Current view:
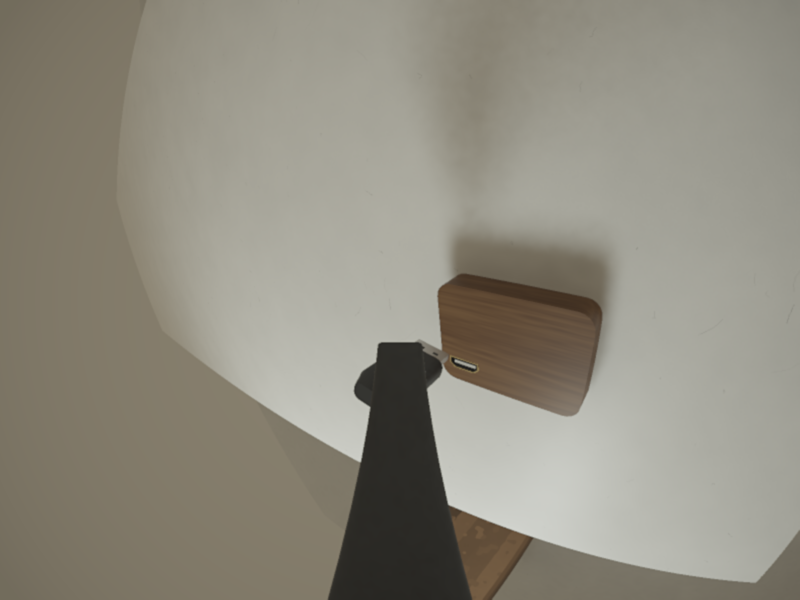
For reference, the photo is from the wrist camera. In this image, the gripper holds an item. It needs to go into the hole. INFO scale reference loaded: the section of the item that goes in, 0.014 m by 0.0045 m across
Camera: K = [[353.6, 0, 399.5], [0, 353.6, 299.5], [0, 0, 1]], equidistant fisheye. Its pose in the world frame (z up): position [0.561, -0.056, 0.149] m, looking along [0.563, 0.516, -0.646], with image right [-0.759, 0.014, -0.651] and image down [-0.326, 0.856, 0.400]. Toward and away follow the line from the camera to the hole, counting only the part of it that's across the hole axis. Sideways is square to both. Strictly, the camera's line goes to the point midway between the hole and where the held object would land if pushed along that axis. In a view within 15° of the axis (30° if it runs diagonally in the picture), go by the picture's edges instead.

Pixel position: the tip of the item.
(432, 350)
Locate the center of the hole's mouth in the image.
(464, 364)
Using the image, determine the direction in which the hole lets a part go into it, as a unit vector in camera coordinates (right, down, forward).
[0.65, -0.40, 0.65]
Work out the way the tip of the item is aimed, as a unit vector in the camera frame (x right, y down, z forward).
[0.57, -0.29, 0.77]
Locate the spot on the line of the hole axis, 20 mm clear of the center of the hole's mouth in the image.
(439, 389)
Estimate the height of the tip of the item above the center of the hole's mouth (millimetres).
20.9 mm
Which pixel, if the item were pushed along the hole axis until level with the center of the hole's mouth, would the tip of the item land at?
(461, 326)
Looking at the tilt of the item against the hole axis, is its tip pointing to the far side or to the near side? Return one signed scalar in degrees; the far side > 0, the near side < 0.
11
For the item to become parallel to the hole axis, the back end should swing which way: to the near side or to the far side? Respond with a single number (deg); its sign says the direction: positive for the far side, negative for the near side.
11
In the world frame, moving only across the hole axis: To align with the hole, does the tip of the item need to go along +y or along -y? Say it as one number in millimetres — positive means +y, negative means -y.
20.1
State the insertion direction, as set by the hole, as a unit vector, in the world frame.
[0.00, 0.00, -1.00]
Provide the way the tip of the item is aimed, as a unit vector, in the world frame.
[0.10, 0.16, -0.98]
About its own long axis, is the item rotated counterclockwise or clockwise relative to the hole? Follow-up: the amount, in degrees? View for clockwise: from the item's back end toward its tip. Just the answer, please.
clockwise, 14 degrees
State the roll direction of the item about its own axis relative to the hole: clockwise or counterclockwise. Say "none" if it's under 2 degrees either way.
clockwise
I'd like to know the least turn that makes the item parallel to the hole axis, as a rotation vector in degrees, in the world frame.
[-9, 6, 0]
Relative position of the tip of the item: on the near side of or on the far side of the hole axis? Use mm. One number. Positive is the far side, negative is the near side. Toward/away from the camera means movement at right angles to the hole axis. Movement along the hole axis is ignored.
-15.3
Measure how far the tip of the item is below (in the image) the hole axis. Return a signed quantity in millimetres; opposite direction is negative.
-13.5
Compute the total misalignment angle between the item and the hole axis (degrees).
11 degrees
